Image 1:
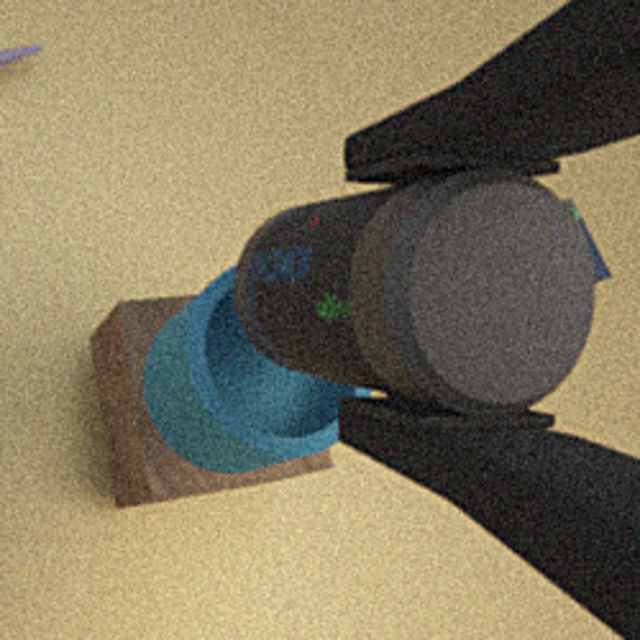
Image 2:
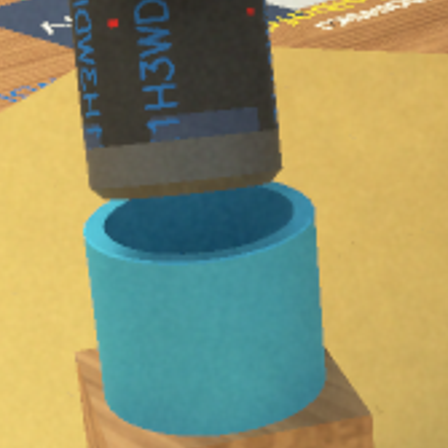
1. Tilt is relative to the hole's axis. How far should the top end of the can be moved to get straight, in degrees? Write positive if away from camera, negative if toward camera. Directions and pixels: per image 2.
-18°
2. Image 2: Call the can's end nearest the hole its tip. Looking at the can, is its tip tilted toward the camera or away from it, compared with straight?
toward
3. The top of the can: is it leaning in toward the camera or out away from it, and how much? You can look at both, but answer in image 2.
Out away from the camera, 18 degrees
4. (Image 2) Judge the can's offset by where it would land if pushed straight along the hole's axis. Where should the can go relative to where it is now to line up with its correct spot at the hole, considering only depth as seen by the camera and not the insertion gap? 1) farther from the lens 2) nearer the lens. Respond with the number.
1
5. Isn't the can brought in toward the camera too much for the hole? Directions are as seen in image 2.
Yes
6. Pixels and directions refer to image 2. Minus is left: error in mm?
-1.4 mm
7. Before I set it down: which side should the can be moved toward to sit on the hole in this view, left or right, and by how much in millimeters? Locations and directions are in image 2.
Right, 1.4 millimeters
